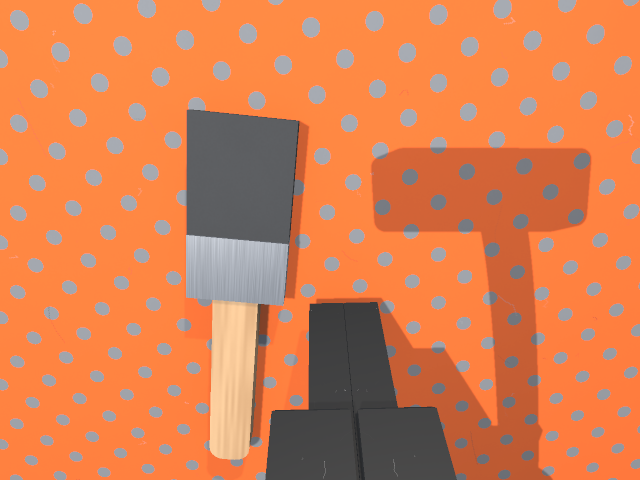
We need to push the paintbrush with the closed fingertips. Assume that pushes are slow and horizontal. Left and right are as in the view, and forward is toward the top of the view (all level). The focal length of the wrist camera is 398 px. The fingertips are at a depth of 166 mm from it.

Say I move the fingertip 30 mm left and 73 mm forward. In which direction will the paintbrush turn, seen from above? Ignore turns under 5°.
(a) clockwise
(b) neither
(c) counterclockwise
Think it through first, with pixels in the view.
The push goes from (343, 310) to (262, 128).
In the view, it goes mostly up.
The center of mass is at (238, 282).
The push's line passes right of the center of mass.
Pushing up, right of the center of mass, turns it counterclockwise.
Answer: c
